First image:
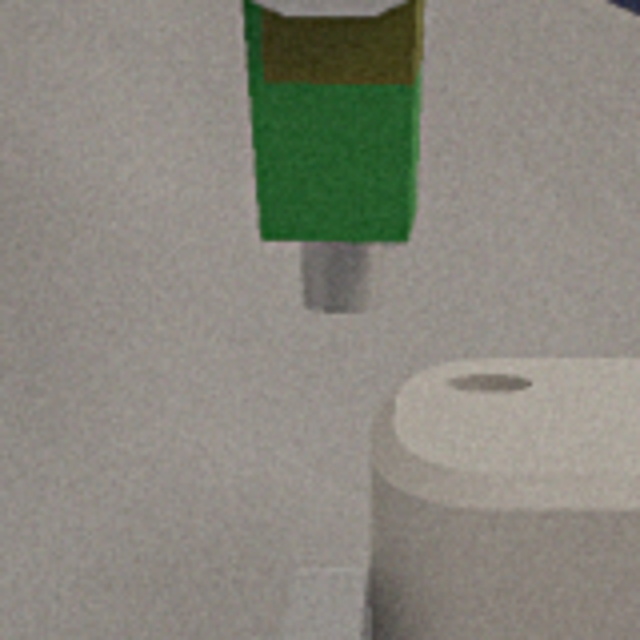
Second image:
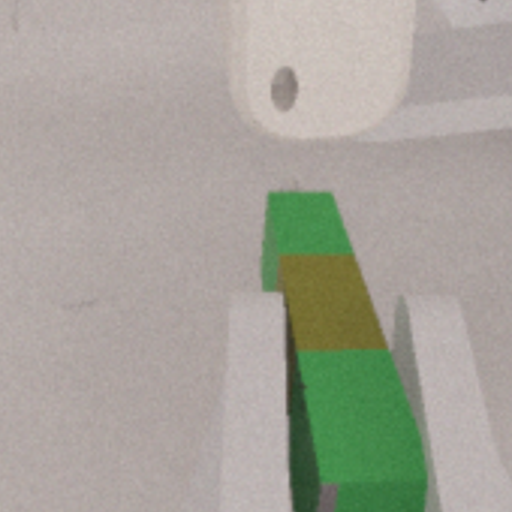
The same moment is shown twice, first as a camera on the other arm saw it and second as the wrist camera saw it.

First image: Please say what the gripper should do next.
Roll the gripped part 3 deg counterclockwise, as seen from its rear end. Move the gripped part 9 mm right. Then push it straight in.
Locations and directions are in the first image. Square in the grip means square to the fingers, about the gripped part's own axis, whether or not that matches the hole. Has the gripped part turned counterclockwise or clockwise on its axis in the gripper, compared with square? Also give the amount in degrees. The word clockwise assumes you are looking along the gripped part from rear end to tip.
Clockwise, 3 deg
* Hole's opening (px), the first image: (489, 383)
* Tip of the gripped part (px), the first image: (342, 306)
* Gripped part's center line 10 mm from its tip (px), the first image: (339, 145)
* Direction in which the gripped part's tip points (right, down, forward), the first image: [-0.01, 0.96, 0.28]
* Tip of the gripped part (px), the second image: (287, 197)
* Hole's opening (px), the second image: (284, 89)
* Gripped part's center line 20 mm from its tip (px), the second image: (322, 344)
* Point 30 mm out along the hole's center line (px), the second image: (340, 297)
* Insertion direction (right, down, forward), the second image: [-0.13, -0.42, 0.90]
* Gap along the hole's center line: 5 mm
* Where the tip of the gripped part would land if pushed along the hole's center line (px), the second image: (280, 168)
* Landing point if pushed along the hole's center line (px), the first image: (343, 382)
